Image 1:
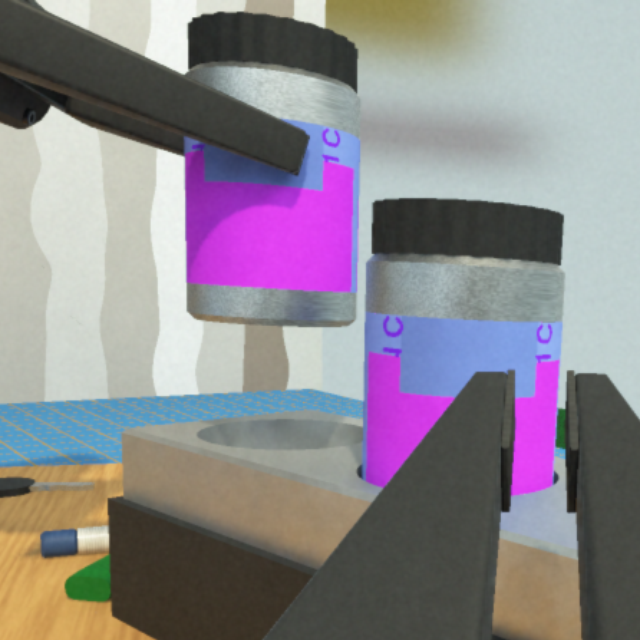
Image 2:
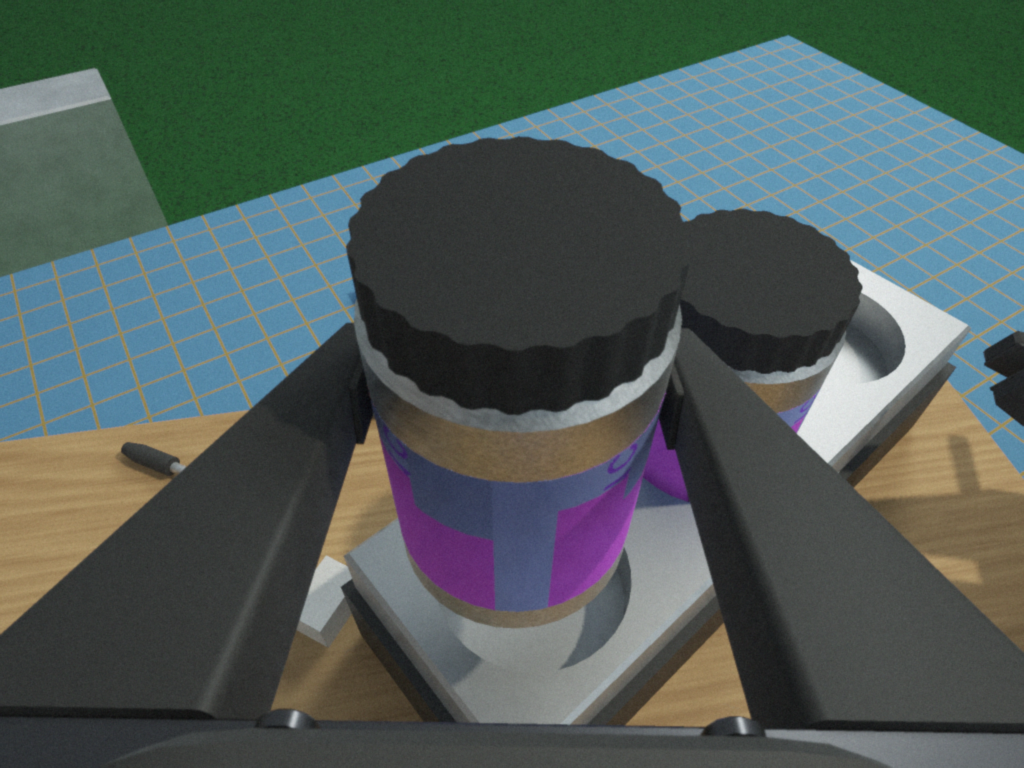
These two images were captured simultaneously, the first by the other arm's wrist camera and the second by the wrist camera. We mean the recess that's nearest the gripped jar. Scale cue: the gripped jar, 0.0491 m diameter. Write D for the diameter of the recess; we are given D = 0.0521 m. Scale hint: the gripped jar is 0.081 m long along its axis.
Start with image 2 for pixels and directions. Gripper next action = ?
Move the gripped jar 5.0 mm right and 4.8 mm away from the camera. Then slide it straight in.

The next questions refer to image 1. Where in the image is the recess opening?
[288, 433]

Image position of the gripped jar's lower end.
[274, 321]

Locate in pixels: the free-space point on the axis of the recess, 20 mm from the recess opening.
[288, 368]

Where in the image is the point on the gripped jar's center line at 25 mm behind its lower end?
[274, 238]

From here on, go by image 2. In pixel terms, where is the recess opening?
[533, 571]

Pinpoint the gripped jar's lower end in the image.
[514, 523]

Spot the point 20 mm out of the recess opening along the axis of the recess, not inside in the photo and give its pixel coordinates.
[535, 534]

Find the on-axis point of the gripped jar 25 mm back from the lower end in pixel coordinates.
[515, 460]

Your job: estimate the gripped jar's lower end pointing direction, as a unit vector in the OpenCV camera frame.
[-0.01, 0.66, 0.75]

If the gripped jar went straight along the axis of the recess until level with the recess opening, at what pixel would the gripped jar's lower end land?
[513, 587]

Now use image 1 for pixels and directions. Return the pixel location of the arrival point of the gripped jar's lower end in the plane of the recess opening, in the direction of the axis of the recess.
[274, 429]

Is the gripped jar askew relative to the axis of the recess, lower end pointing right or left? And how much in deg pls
0°
